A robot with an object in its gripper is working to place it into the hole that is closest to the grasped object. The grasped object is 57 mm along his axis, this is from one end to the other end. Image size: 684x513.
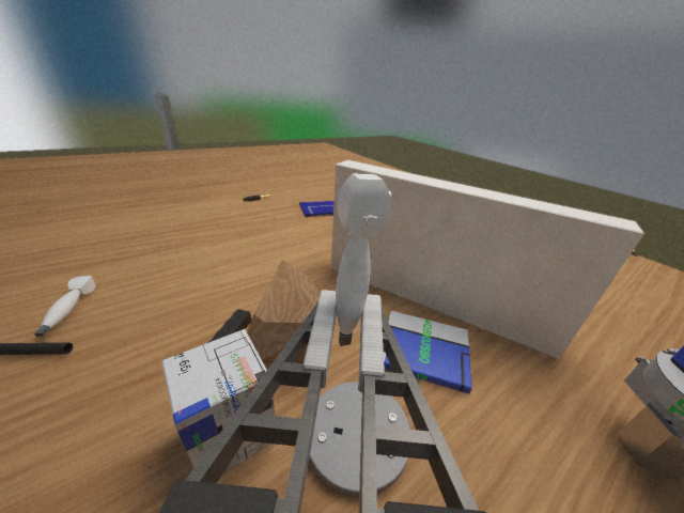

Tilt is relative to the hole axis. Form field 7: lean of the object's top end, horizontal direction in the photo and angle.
Right, 2°

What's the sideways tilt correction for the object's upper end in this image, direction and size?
Left, 2°

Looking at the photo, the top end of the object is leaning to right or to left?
right

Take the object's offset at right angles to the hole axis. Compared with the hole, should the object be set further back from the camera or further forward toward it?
Further back

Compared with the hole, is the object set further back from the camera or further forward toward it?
Further forward

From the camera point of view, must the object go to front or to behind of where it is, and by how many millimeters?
To behind, 4.2 mm

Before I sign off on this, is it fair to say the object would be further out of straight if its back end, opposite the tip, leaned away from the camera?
Yes

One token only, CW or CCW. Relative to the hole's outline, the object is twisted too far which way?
CCW

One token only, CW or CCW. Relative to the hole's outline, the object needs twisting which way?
CW

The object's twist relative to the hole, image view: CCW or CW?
CCW
